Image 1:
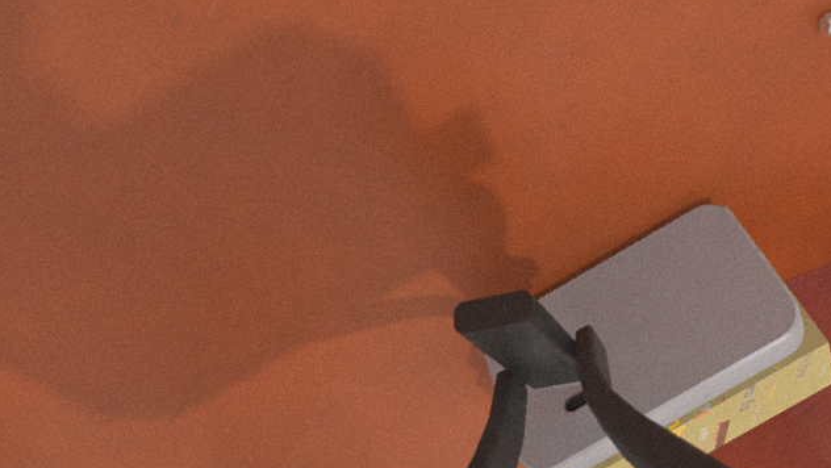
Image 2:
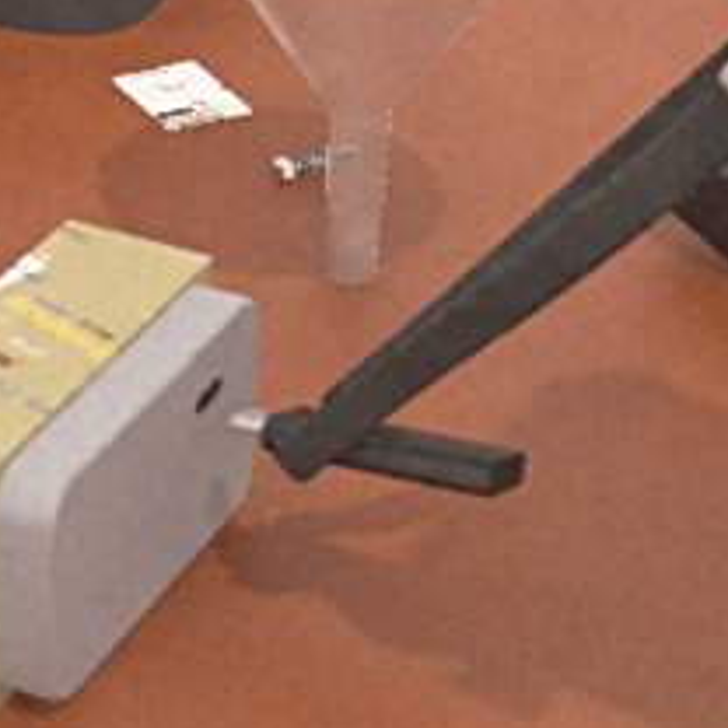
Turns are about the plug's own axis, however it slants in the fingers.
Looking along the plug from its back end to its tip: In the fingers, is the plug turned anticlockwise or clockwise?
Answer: clockwise

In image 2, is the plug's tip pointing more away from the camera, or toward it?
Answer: away
